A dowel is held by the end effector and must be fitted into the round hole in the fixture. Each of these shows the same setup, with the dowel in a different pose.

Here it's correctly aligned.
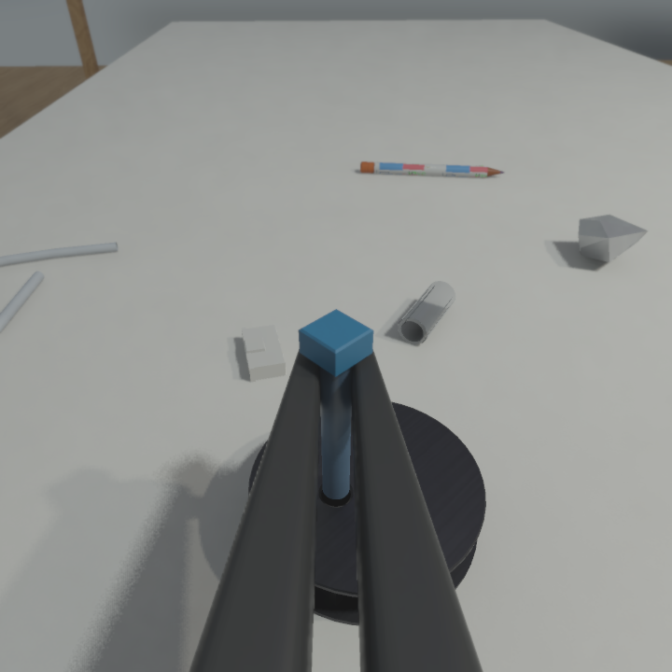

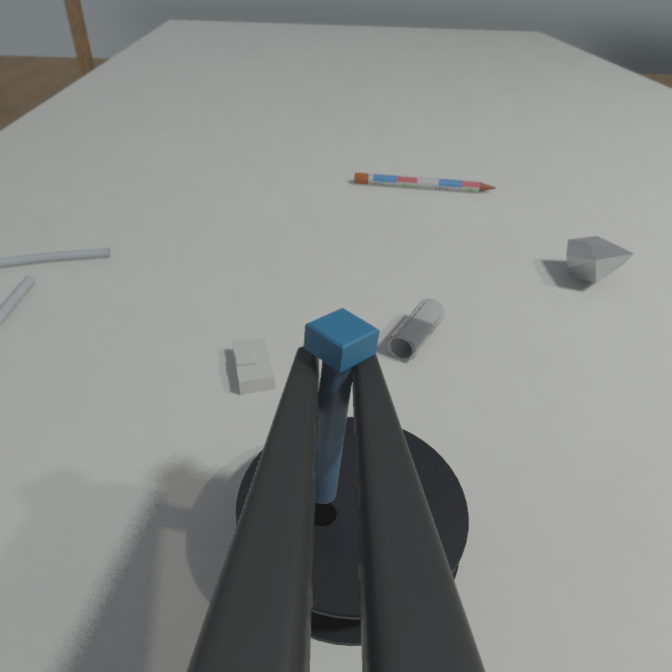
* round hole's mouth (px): (322, 512)
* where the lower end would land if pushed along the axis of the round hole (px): (321, 512)
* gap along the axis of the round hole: 9.1 mm

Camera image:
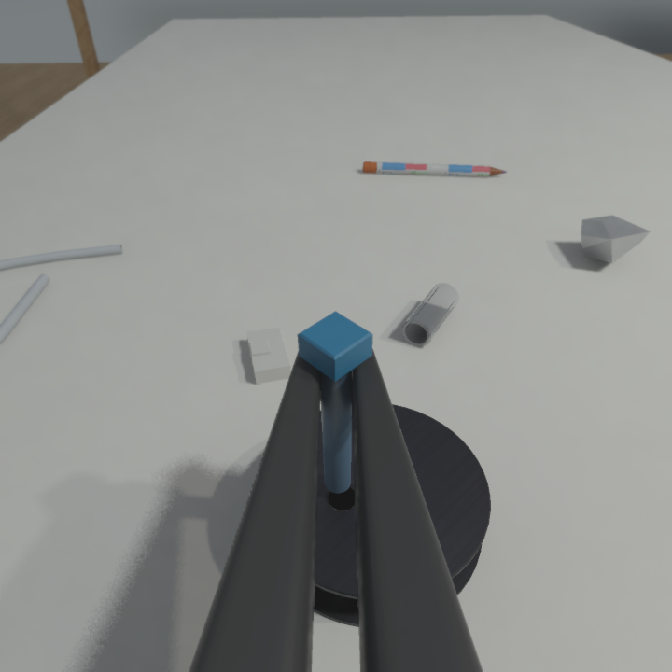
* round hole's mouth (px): (342, 496)
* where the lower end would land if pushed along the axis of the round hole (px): (337, 490)
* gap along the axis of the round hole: 3.8 mm

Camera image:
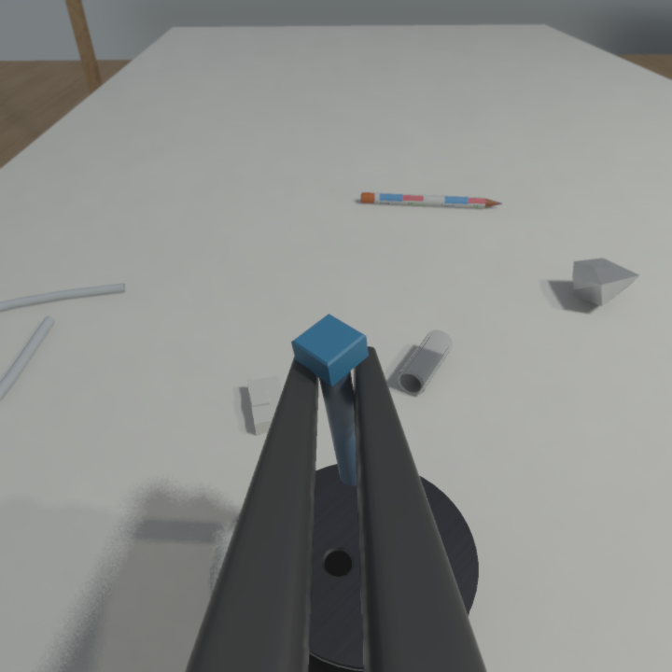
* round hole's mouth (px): (338, 561)
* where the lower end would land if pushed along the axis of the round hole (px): (351, 527)
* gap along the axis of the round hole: 28.0 mm

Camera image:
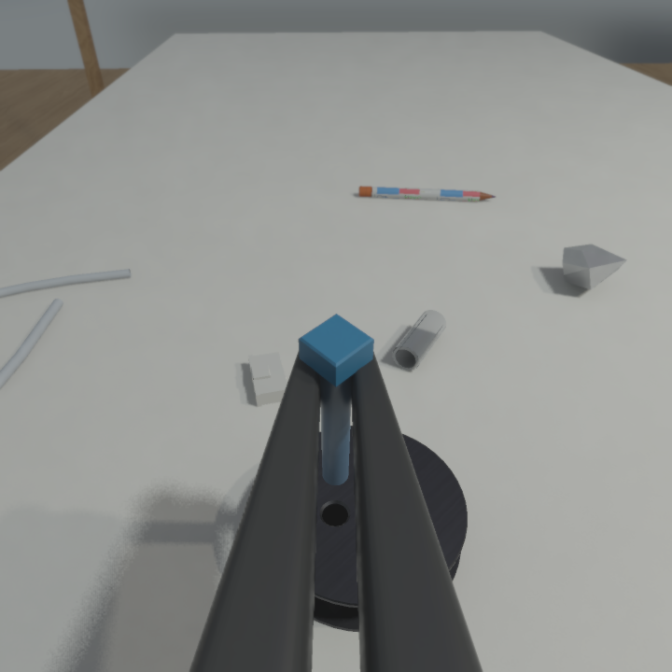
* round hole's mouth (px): (335, 513)
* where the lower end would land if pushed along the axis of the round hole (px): (335, 520)
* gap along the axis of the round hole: 24.1 mm

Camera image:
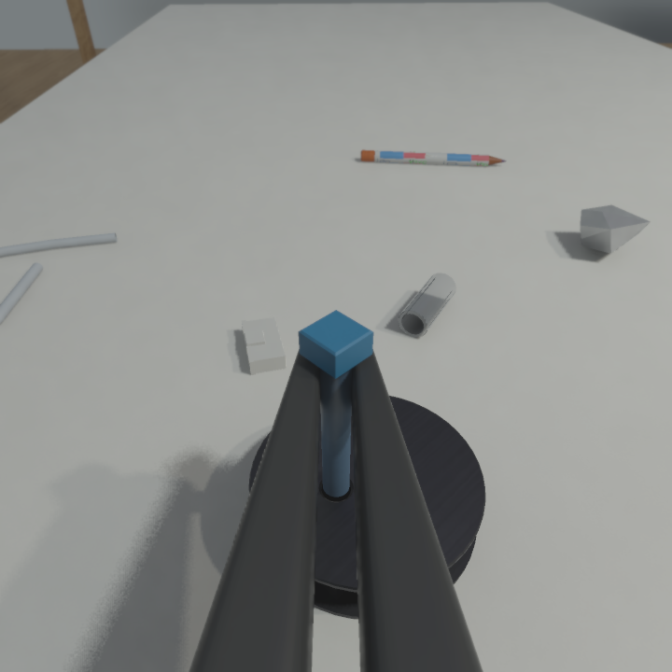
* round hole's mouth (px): (336, 487)
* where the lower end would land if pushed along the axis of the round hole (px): (336, 488)
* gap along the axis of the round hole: 0.7 mm

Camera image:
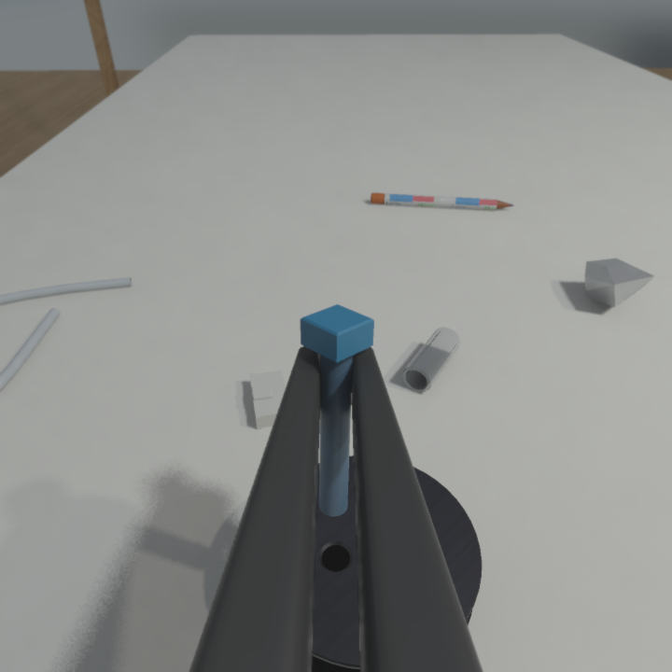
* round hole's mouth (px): (335, 556)
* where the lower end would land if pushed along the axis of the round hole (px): (333, 553)
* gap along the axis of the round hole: 23.4 mm

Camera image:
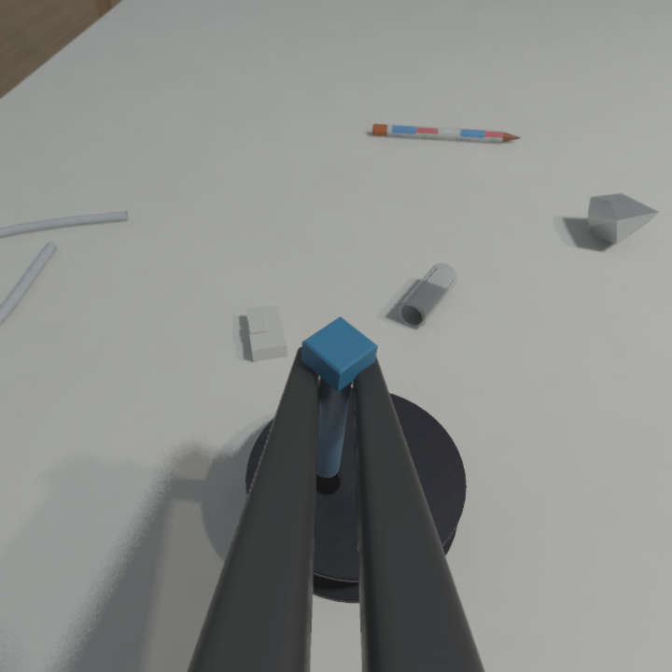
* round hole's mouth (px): (326, 481)
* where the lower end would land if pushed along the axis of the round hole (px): (326, 482)
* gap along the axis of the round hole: 8.8 mm
